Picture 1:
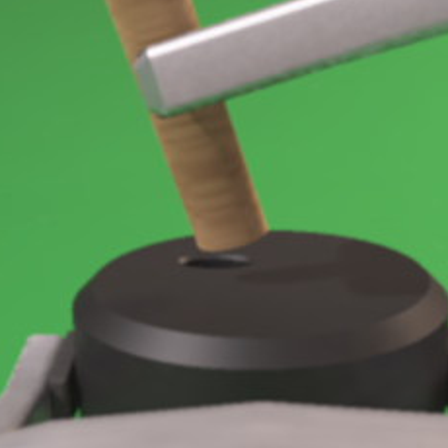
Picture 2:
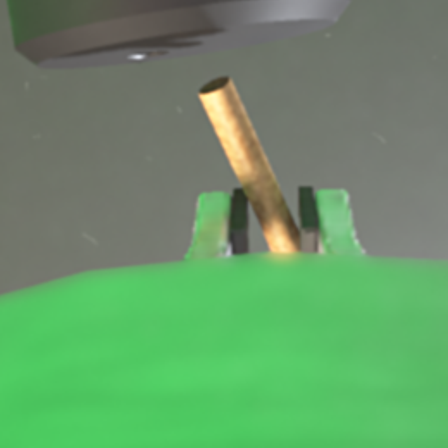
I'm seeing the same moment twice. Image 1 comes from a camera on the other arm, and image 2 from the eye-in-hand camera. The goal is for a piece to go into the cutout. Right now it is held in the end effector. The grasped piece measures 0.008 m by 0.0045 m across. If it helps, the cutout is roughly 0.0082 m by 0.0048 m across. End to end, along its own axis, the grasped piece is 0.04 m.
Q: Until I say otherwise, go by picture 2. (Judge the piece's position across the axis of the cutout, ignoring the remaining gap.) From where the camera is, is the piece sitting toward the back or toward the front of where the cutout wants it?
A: front
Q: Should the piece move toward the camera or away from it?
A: away
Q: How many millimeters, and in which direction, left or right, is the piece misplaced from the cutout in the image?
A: 8.0 mm, right
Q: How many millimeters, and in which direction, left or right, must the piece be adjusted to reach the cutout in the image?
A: 8.0 mm, left
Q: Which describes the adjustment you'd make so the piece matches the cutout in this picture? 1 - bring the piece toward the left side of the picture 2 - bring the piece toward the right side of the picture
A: 1
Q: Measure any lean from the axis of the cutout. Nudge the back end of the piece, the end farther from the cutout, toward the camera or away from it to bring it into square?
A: Toward the camera
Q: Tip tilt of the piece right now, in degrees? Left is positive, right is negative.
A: +16°
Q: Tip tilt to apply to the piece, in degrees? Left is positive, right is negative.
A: -16°
